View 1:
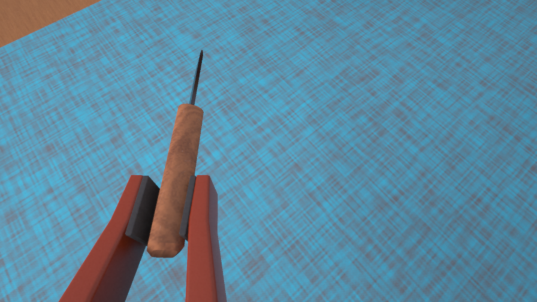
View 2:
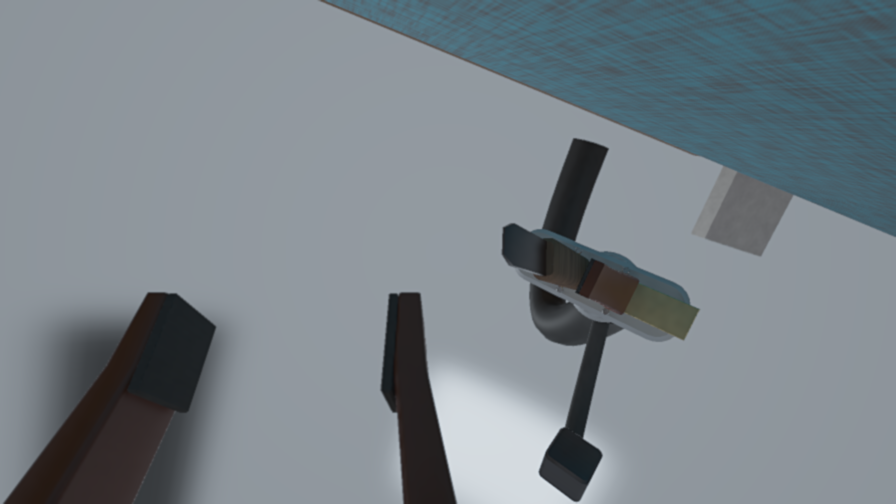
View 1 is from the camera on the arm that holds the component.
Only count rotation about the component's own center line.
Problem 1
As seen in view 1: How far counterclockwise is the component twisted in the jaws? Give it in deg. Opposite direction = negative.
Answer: -25
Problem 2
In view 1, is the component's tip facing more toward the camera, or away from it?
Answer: Away
